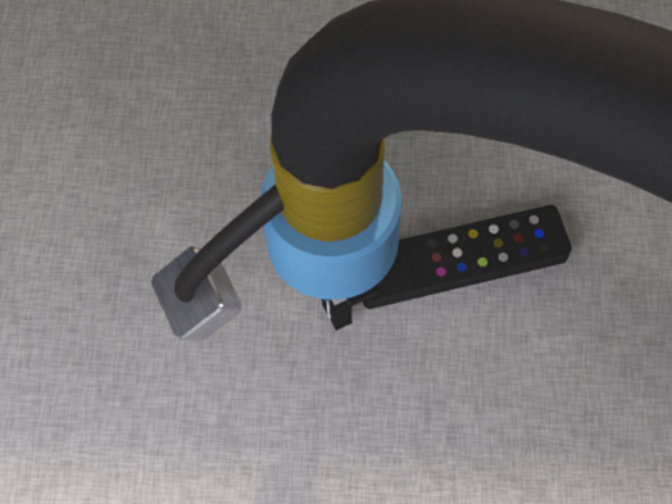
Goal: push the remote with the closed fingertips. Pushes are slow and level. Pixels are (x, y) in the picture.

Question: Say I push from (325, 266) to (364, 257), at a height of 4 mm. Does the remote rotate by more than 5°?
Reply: No
